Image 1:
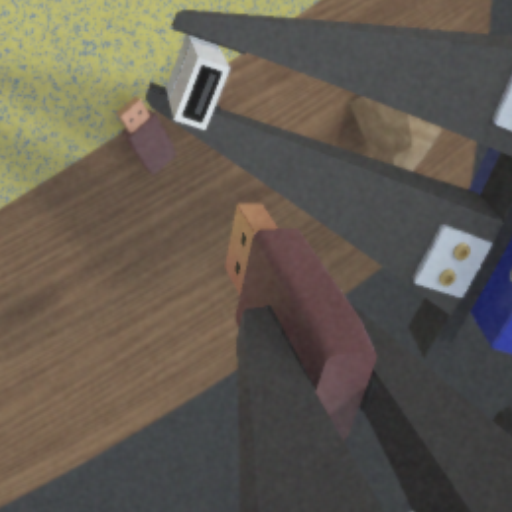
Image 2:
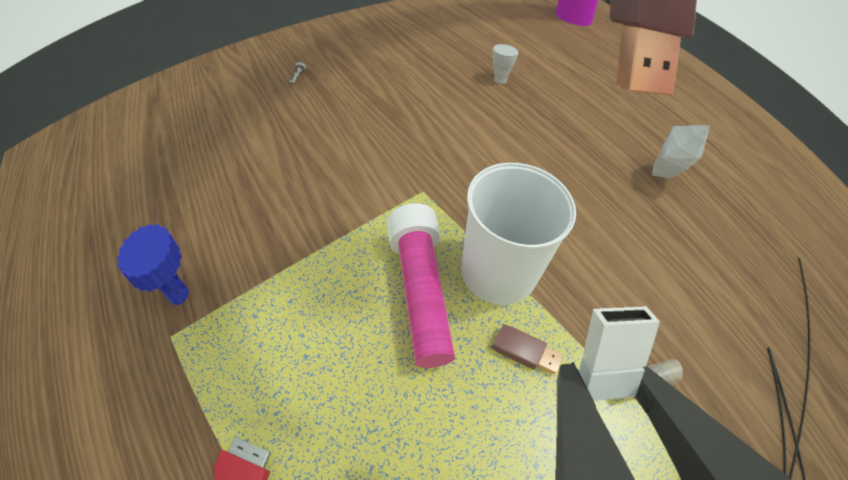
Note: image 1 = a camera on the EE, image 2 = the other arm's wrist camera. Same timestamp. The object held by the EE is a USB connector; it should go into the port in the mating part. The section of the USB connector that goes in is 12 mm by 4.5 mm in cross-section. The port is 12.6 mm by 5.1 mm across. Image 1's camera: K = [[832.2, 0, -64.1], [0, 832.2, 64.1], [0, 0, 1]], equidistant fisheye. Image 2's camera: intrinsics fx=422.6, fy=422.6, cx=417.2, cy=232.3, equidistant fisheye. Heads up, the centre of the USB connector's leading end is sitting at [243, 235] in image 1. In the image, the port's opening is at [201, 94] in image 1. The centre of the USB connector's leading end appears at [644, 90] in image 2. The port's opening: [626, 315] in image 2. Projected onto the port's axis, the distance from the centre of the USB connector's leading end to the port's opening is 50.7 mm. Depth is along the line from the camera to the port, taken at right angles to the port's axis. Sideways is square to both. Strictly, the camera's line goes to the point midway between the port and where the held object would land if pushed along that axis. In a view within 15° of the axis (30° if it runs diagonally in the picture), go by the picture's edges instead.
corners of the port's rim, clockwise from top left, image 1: [201, 64], [223, 71], [202, 123], [180, 116]
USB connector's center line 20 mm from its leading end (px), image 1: [283, 305]
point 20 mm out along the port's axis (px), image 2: [644, 235]
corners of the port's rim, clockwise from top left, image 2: [599, 311], [644, 309], [653, 319], [607, 322]
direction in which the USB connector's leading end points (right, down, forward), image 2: [-0.01, 0.87, 0.49]
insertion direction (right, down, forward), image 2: [-0.01, 0.94, 0.34]
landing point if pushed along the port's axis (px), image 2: [608, 325]
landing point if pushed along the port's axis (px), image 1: [207, 126]
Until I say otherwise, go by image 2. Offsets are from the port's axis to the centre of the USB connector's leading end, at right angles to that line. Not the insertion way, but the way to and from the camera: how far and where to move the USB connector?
6.5 mm farther from the camera
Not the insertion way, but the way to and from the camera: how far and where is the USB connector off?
6.5 mm too close to the camera
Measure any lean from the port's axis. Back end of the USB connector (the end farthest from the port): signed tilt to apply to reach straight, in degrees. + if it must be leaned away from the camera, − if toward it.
8°
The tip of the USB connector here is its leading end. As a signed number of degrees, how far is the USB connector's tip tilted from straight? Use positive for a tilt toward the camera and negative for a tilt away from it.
-8°
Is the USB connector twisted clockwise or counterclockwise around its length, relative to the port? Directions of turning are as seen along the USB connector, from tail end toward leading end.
counterclockwise
